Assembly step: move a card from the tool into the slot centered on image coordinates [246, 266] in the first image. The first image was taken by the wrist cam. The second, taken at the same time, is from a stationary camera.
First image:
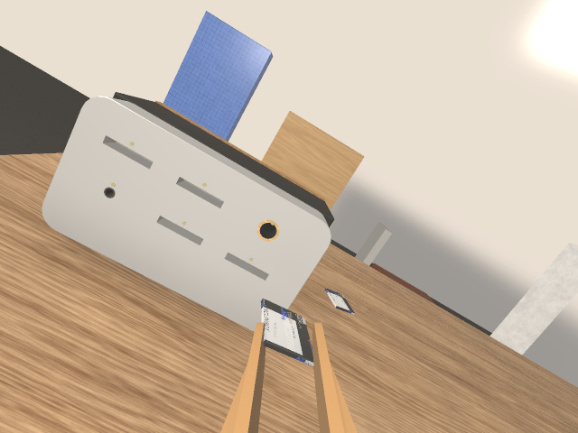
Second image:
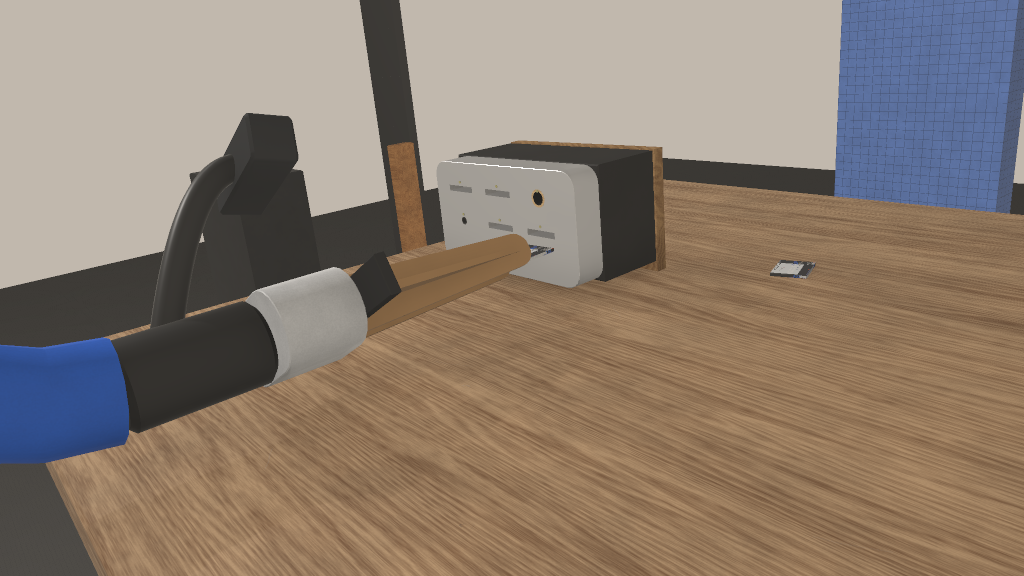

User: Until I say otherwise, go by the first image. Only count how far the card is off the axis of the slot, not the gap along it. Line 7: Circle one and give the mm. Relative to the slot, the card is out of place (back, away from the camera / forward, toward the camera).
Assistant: Back, away from the camera, 8.4 mm
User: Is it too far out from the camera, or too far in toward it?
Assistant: Too far out from the camera, 8.4 mm.
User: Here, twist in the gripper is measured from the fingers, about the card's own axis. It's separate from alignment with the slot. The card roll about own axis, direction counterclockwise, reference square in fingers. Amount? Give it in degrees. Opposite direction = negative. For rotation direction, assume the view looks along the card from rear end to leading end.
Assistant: -31
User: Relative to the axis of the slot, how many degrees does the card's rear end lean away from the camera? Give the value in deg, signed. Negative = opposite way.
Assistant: 2
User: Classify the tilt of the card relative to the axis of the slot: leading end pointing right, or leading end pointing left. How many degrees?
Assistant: Left, 7 degrees
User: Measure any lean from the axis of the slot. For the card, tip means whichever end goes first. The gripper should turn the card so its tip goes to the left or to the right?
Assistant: So the tip goes to the right.
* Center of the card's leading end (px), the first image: (282, 309)
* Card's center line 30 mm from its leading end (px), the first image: (289, 351)
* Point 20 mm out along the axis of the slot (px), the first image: (241, 282)
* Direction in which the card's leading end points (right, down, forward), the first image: [-0.11, -0.29, 0.95]
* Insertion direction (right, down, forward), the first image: [0.00, -0.24, 0.97]
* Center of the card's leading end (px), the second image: (539, 247)
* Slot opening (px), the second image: (540, 233)
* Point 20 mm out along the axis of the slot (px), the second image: (519, 240)
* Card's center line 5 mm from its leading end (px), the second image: (534, 249)
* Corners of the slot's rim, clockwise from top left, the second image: (527, 228), (554, 233), (554, 239), (527, 234)
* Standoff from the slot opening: 2.50 cm
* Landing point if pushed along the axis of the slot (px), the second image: (566, 238)
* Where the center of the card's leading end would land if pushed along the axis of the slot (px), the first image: (283, 286)
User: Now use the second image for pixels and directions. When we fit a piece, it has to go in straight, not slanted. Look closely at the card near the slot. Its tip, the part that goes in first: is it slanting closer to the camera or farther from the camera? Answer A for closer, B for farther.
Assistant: B
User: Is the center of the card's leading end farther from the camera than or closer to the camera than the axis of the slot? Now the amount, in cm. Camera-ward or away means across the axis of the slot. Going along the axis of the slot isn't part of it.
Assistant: Closer, 2.26 cm
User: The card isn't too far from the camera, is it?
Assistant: No, it isn't.
